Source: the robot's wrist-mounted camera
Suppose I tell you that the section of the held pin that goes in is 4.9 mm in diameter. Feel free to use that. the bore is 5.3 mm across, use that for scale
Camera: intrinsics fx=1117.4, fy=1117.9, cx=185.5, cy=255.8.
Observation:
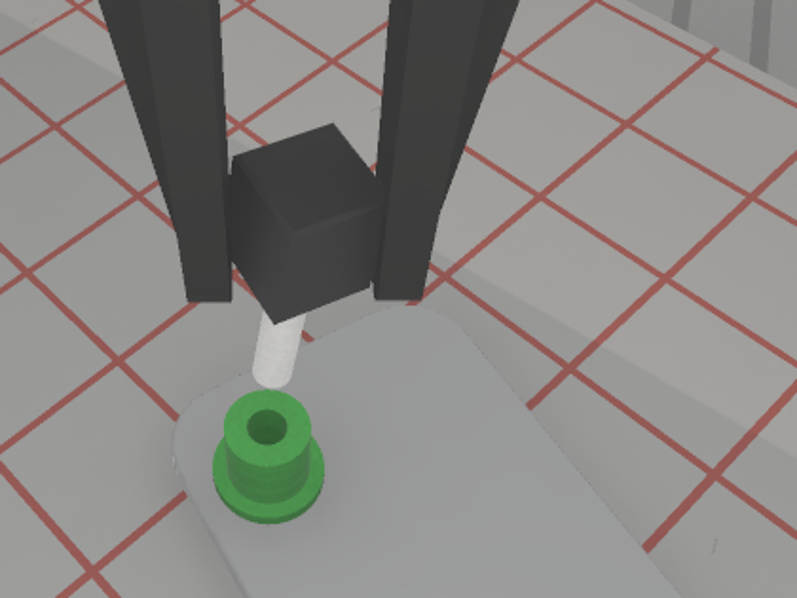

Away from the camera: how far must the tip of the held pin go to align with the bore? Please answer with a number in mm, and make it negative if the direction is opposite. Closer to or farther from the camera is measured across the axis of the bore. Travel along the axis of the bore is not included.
-2
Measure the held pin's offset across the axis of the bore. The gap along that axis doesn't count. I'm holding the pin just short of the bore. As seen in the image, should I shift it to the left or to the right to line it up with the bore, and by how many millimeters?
To the left, 1 mm
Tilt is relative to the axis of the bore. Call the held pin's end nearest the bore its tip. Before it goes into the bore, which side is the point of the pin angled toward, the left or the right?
It's angled toward the left.
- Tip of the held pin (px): (271, 371)
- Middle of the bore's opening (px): (267, 427)
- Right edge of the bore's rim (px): (287, 426)
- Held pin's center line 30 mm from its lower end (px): (305, 215)
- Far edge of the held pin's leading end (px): (271, 355)
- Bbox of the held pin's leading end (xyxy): [252, 355, 291, 388]
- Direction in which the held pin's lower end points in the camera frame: [-0.05, 0.62, 0.79]
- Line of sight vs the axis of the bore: 30°
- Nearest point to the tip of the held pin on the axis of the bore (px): (265, 382)
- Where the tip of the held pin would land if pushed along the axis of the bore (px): (272, 416)
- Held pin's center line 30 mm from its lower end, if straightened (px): (268, 214)
